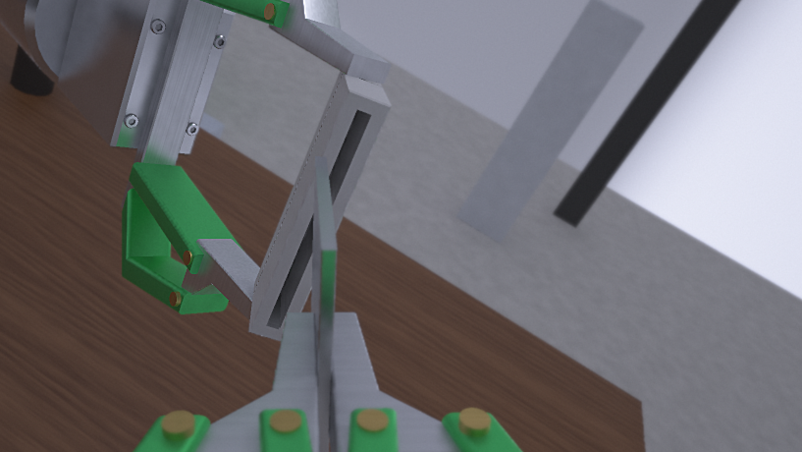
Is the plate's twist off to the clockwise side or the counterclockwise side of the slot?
counterclockwise

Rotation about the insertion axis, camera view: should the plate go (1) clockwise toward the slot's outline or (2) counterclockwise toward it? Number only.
1

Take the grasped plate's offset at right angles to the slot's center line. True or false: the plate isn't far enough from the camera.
False
